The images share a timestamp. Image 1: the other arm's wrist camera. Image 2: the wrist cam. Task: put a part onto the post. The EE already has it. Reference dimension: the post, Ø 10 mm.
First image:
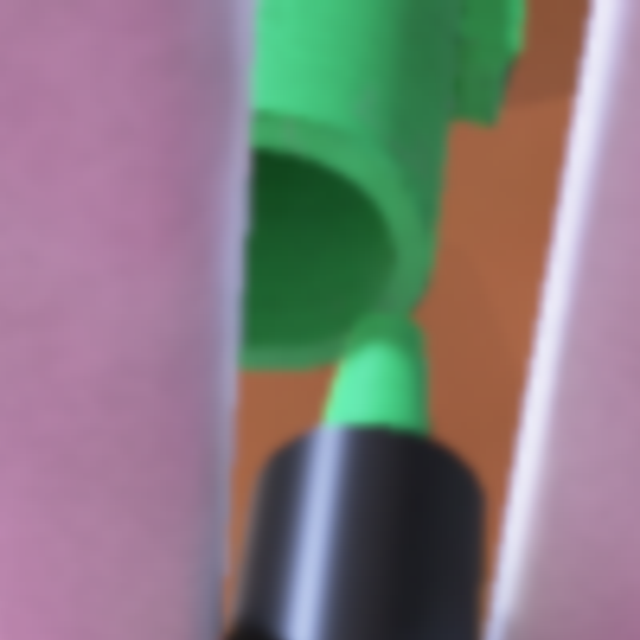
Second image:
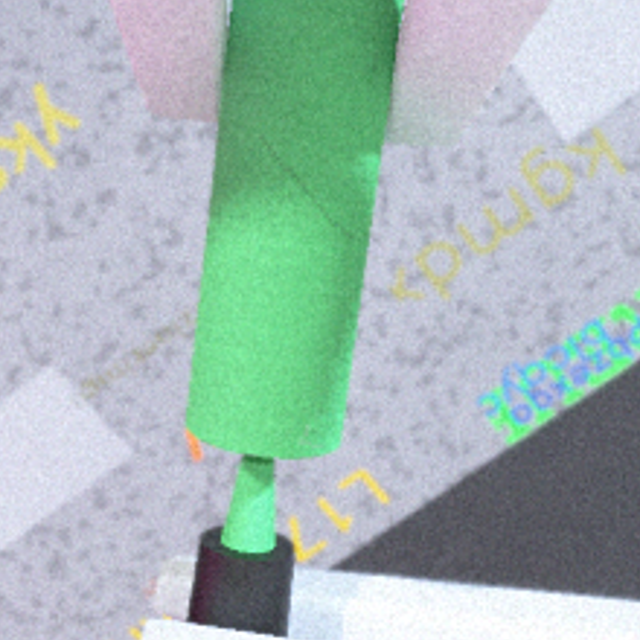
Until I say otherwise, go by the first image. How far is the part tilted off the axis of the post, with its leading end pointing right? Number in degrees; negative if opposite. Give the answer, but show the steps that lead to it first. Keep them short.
Leading end at (261, 252)
10 mm back along its center line: (287, 67)
If it were straight, that would be at (286, 67)
The difference has a component of 0.7 px right
At about 24.61 px/mm, that's 0.7 / 24.61 = 0.0 mm
Its back end leans asin(0.0 / 10) = 0° that way
Final answer: 0
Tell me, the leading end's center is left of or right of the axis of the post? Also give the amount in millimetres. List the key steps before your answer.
Leading end at (261, 252), post at (387, 340)
Gap along the axis ≈ 3.8 mm
Pushed straight on, it lands at (251, 326)
Its miss has a component of 136.7 px left
Scale that way ≈ 25.68 px/mm
Offset = 136.7 / 25.68 = 5.3 mm
Final answer: Left, 5.3 mm
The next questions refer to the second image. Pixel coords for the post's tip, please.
(258, 458)
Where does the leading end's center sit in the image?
(262, 435)
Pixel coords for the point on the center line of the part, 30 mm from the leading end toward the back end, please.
(306, 85)
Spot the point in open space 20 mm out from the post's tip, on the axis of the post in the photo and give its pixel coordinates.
(285, 242)
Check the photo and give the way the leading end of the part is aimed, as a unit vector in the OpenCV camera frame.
[-0.10, 0.95, 0.31]
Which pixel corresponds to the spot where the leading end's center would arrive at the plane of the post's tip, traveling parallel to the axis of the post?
(257, 476)
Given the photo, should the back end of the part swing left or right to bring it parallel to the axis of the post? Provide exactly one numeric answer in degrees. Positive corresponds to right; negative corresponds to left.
0
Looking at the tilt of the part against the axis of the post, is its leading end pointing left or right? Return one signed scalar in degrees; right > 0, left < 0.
0
